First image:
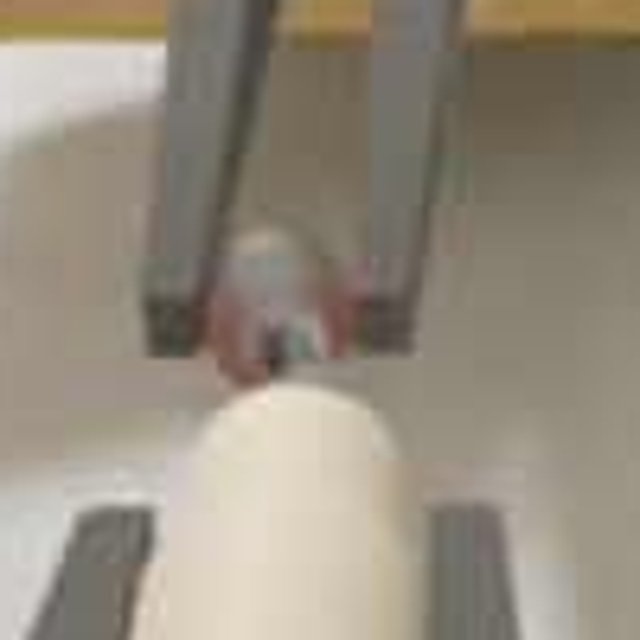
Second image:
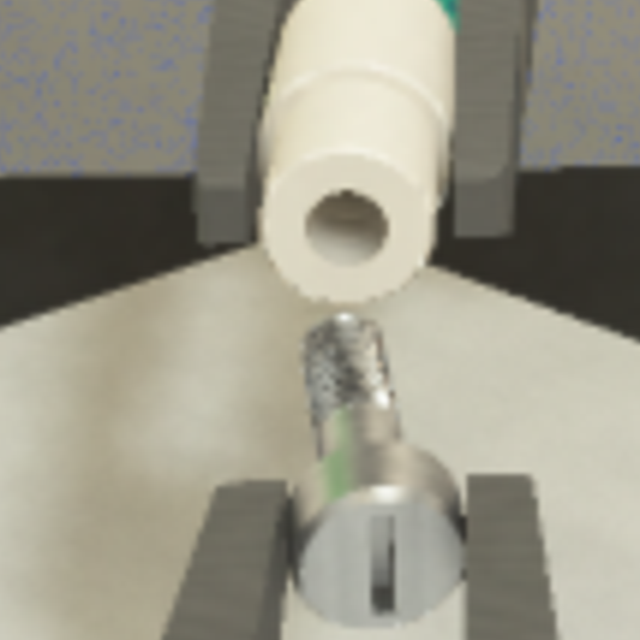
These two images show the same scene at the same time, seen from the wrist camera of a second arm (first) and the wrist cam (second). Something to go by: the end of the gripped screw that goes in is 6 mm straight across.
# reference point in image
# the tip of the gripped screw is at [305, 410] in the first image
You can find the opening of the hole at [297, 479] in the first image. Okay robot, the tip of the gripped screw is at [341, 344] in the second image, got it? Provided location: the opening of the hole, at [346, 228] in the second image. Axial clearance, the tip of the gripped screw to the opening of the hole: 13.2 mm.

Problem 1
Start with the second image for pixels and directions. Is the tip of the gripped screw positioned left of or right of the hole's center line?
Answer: right

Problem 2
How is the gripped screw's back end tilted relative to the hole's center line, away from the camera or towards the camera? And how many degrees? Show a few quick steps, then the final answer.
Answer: Tip at [341, 344]
20 mm back along its center line: [376, 532]
If it were straight, that would be at [323, 498]
The difference has a component of 32.6 px away from the camera
At about 13.95 px/mm, that's 32.6 / 13.95 = 2.3 mm
Its back end leans asin(2.3 / 20) = 7° that way, so its tip points towards the camera
Final answer: 7° away

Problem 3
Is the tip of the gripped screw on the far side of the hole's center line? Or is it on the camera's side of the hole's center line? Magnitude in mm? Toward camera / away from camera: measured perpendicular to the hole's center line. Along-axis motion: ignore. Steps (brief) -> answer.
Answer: The second image: tip at [341, 344], hole at [346, 228]
The first image: tip at [305, 410], hole at [297, 479]
Let g be the gap along the axis, d the offset away from the second image's camera, and s the offset to the right in the second image
s ≈ 0.7 mm
In the second image it looks 8.1 mm out along the axis: 0.43 g + 0.9 d = 8.1
In the first image it looks 4.5 mm out along the axis: 0.52 g - 0.82 d - 0.23 s = 4.5
Solving: g = 13.2 mm, d = 2.7 mm
Final answer: 2.7 mm to the far side

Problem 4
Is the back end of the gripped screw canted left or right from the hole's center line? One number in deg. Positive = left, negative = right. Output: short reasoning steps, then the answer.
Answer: Tip at [341, 344]
20 mm back along its center line: [376, 532]
If it were straight, that would be at [323, 498]
The difference has a component of 57.2 px right
At about 15.9 px/mm, that's 57.2 / 15.9 = 3.6 mm
Its back end leans asin(3.6 / 20) = 10° that way, so its tip points left
Final answer: -10
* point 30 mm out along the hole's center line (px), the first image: [320, 260]
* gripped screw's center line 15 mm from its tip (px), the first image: [284, 335]
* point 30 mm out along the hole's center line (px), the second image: [320, 433]
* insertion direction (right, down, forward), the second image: [0.00, -0.26, 0.97]
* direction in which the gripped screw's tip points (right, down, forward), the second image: [-0.17, -0.39, 0.91]
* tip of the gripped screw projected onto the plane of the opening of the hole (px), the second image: [351, 261]
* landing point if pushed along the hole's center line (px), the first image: [294, 518]
